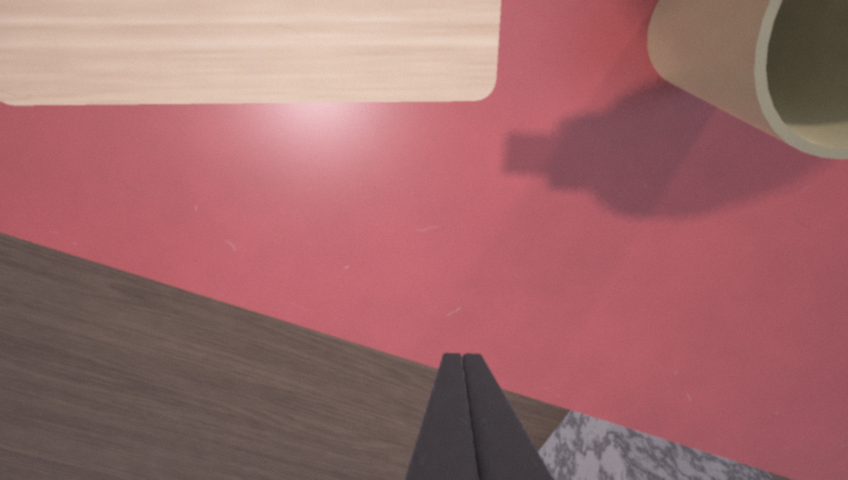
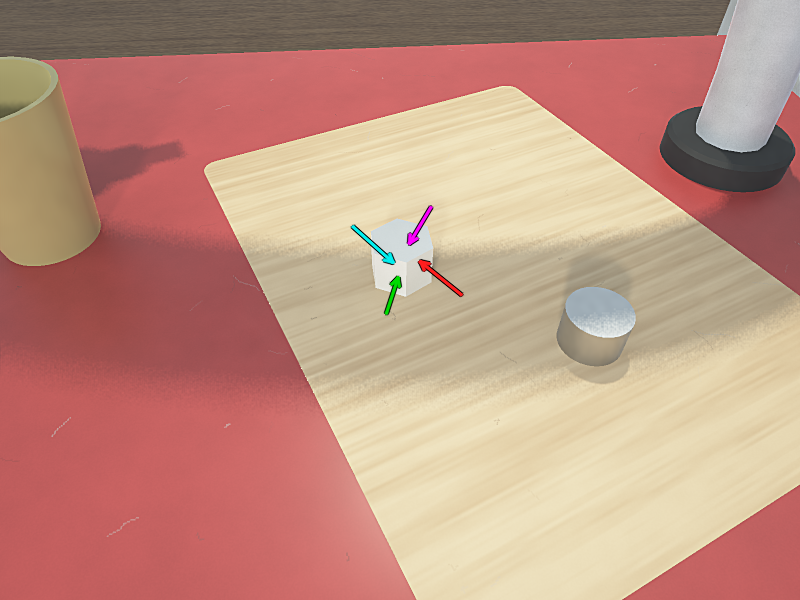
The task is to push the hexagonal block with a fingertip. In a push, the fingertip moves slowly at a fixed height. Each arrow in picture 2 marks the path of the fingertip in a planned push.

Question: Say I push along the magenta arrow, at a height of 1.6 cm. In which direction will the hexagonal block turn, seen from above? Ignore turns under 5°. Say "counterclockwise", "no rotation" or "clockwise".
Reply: no rotation
